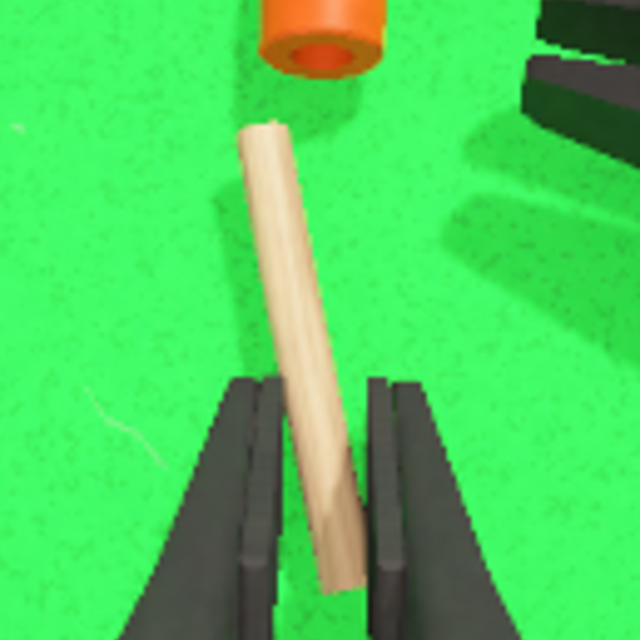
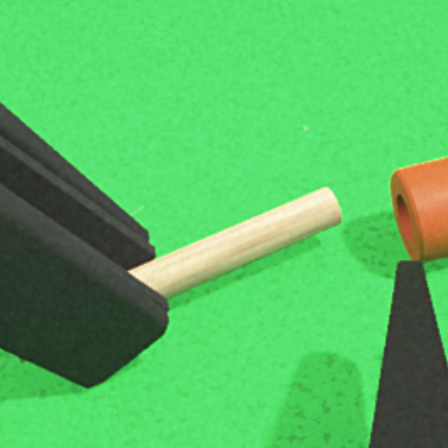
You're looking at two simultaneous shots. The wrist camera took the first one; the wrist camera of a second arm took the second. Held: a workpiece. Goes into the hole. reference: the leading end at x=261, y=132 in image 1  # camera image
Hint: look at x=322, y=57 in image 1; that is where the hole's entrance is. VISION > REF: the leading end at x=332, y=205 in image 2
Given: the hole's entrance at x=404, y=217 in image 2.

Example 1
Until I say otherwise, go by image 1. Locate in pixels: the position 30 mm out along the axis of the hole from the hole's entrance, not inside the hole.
x=315, y=369
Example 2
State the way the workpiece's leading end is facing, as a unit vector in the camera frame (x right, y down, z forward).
[-0.19, -0.95, 0.25]
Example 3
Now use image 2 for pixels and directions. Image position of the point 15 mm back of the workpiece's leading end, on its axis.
x=226, y=251
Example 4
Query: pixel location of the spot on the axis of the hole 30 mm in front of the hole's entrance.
x=168, y=276
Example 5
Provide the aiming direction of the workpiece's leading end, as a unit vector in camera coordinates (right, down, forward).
[0.90, -0.36, 0.26]
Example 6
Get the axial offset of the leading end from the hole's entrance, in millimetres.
8
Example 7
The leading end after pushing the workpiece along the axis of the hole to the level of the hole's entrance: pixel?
x=390, y=191
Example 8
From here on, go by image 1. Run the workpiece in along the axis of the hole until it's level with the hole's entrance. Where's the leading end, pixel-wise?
x=264, y=56
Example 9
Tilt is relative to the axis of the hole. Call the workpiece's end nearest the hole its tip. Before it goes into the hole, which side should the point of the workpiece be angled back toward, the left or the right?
It should be angled back toward the right.
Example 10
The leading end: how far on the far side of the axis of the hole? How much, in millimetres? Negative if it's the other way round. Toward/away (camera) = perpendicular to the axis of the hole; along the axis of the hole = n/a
0
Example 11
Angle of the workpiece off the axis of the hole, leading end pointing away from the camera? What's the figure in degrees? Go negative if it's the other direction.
-1
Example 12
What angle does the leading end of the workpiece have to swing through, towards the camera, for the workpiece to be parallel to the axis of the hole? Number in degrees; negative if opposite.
-1
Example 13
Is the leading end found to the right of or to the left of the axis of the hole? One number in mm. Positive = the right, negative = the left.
-5
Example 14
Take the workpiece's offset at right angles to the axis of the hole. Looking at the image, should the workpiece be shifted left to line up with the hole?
No
